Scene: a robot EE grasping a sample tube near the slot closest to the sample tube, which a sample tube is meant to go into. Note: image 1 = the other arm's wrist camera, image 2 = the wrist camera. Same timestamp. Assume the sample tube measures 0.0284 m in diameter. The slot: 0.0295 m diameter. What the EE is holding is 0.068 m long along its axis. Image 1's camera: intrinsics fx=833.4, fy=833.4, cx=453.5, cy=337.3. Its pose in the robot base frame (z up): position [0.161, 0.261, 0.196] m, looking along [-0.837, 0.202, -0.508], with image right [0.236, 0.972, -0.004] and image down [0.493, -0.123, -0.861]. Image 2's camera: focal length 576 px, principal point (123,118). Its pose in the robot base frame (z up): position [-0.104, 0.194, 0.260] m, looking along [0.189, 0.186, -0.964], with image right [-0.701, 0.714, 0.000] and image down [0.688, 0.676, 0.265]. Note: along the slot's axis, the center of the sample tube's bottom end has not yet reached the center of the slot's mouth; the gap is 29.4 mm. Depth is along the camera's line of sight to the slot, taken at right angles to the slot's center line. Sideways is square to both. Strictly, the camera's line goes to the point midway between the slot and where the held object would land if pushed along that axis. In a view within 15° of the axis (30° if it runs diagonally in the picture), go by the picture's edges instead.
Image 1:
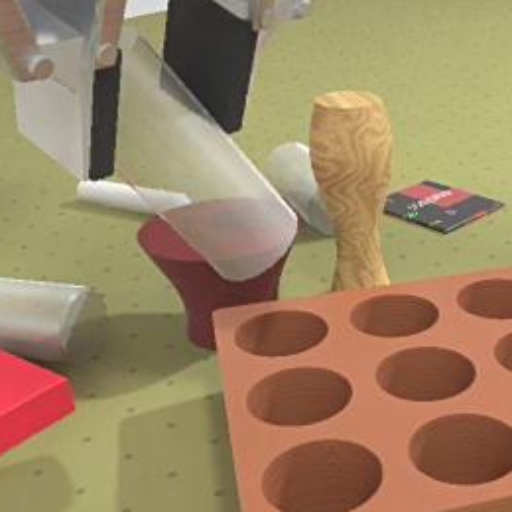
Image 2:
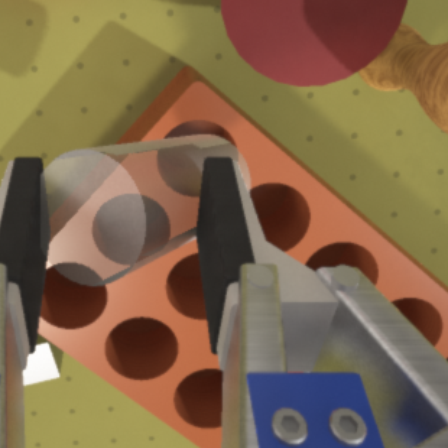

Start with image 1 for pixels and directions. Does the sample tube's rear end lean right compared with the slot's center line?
No

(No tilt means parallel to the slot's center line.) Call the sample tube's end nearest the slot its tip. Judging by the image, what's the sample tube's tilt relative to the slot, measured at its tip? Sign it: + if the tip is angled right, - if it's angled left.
30°

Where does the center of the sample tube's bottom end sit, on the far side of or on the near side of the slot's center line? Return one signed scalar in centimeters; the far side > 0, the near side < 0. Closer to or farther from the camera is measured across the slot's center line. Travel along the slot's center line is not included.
0.20

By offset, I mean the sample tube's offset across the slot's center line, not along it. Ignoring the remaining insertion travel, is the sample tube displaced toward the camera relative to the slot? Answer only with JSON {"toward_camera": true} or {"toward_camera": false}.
{"toward_camera": false}

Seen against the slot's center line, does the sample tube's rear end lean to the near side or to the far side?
Near side

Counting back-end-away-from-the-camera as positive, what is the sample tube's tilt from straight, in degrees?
-13 degrees
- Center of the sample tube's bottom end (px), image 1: (259,245)
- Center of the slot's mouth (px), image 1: (281,332)
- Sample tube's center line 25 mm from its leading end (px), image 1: (205,187)
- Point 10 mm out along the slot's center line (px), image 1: (278,304)
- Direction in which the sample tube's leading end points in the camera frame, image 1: [0.44, 0.56, 0.70]
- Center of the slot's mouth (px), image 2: (197,159)
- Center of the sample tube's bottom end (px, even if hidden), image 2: (206,179)
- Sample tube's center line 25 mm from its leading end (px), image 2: (172,190)
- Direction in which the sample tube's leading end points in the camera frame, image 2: [0.50, -0.02, 0.87]
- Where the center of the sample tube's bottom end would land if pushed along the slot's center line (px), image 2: (195,149)
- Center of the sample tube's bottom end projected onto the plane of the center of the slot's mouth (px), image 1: (271,330)
